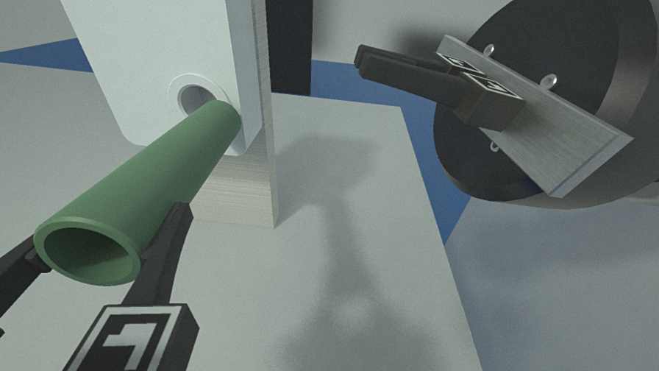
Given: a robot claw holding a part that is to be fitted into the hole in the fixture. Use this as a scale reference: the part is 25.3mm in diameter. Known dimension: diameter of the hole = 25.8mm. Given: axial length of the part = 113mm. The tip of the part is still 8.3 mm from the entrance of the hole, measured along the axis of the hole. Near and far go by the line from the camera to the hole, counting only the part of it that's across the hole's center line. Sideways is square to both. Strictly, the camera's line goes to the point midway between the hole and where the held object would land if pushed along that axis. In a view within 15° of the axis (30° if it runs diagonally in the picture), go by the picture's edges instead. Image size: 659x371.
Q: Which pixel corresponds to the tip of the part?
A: (220, 120)

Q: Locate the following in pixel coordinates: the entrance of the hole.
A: (199, 107)

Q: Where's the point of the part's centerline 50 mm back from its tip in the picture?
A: (188, 154)

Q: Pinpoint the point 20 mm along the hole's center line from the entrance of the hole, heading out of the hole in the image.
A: (183, 119)

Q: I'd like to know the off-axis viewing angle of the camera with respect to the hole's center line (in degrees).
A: 36.8°

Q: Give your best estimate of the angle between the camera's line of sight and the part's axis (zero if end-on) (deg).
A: 25.6°

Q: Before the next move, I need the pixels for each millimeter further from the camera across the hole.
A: 1.2

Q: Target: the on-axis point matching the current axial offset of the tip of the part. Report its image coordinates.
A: (193, 111)

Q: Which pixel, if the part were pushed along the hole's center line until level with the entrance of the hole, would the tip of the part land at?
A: (225, 115)

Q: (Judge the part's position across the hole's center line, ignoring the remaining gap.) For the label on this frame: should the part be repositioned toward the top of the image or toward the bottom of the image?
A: Top

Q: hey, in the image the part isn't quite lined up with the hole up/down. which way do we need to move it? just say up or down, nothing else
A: up

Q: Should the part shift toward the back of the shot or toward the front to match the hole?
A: Toward the back

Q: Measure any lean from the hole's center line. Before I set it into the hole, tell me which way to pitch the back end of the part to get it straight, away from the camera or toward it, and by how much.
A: Away from the camera by 10.3°

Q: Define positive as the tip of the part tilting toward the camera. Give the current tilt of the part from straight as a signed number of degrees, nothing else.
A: -10.3
